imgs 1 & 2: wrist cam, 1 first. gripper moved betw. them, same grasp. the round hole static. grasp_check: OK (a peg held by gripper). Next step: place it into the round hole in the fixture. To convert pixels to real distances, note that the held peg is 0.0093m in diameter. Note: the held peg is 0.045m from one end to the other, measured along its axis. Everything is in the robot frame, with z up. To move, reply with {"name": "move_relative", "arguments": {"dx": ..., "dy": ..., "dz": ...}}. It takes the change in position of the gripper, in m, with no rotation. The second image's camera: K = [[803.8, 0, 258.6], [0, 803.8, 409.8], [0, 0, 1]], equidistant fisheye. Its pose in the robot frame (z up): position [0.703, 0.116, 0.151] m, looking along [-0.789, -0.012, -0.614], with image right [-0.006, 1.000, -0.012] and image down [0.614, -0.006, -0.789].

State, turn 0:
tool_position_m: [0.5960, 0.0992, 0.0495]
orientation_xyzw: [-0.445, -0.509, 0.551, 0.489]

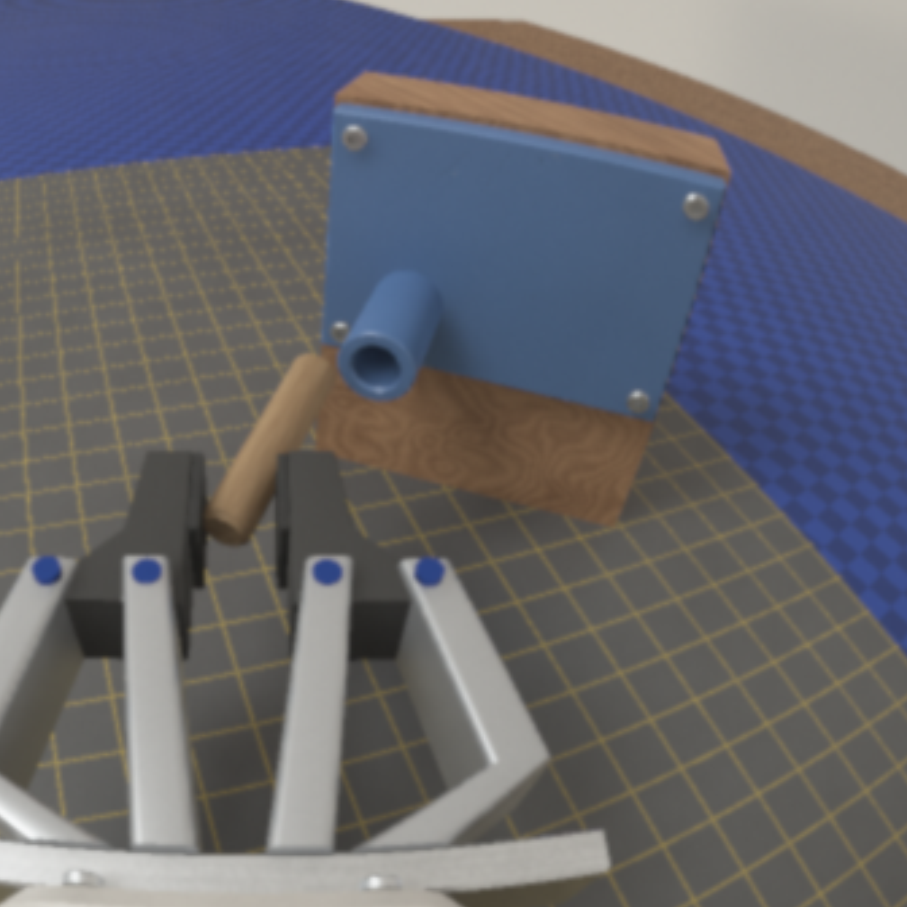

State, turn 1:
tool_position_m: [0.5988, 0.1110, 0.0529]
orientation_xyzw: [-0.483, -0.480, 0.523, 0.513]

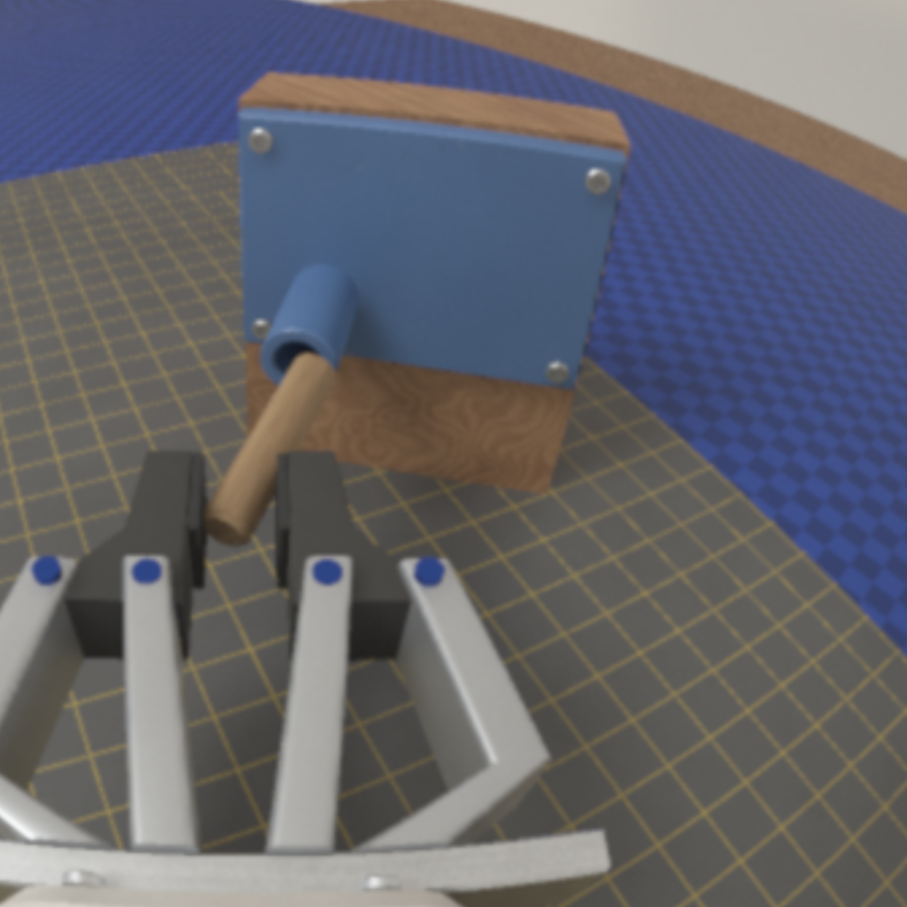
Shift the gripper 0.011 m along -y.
{"name": "move_relative", "arguments": {"dx": 0.0000, "dy": -0.0110, "dz": 0.0000}}
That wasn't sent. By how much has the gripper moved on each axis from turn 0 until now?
[0.0028, 0.0118, 0.0034]
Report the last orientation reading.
[-0.483, -0.480, 0.523, 0.513]
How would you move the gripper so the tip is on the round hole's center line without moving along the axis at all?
{"name": "move_relative", "arguments": {"dx": -0.0011, "dy": -0.0041, "dz": -0.0005}}
